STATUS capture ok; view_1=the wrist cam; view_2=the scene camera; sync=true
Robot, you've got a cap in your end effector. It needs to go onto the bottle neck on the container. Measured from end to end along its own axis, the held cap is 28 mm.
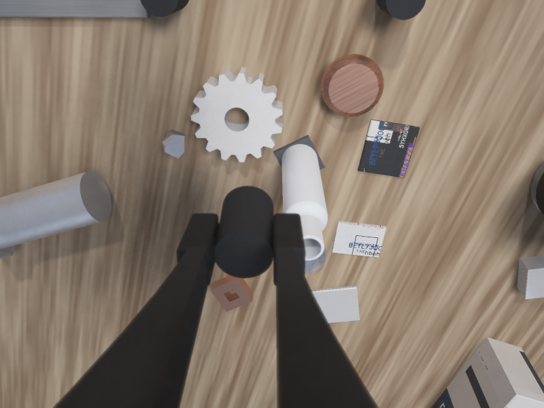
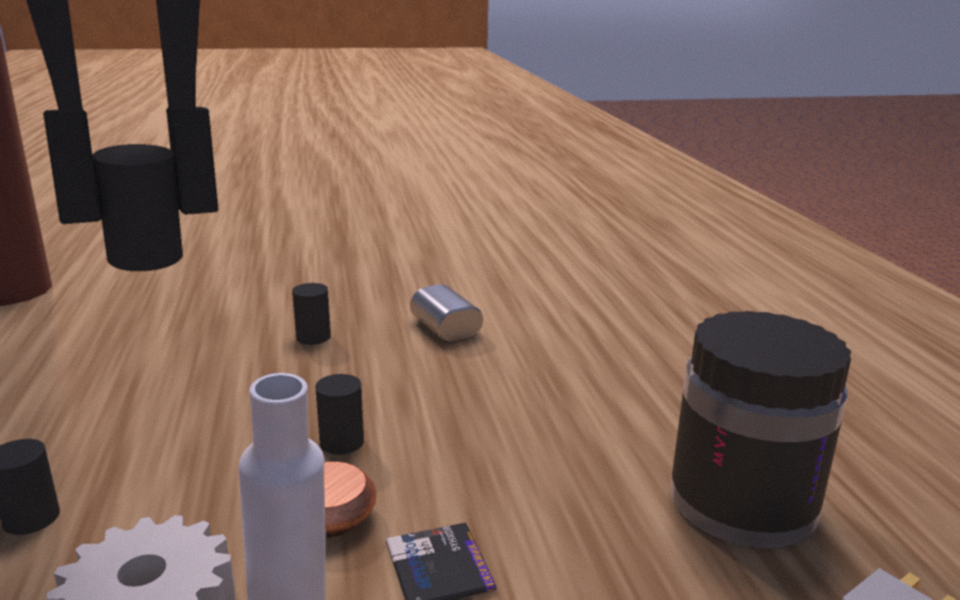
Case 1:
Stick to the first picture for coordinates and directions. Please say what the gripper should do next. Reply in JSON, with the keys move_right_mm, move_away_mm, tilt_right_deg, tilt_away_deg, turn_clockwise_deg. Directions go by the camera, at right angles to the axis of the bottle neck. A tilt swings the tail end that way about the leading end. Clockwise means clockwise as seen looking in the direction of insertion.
{"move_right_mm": 24.0, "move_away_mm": 37.7, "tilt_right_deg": 0, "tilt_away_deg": 0, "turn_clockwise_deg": 0}
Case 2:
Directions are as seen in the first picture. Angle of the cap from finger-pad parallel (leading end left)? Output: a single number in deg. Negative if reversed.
-0.3
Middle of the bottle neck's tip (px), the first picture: (308, 248)
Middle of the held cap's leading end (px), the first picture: (248, 207)
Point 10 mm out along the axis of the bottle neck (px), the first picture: (310, 263)
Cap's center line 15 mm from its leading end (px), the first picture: (245, 231)
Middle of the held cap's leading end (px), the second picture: (145, 257)
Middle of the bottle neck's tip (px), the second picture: (278, 387)
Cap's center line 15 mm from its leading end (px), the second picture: (139, 203)
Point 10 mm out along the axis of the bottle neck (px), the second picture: (277, 352)
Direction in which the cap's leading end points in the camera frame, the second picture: [-0.08, 0.90, 0.43]
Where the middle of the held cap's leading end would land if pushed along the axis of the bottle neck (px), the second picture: (154, 335)
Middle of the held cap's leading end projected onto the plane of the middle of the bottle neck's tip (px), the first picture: (251, 176)
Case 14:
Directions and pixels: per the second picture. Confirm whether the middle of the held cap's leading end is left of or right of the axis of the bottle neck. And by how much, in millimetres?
29.7 mm left
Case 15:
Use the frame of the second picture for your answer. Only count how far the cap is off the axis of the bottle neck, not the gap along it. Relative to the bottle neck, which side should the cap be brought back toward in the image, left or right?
Right
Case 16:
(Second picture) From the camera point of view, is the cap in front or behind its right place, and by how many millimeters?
Behind, 33.4 mm
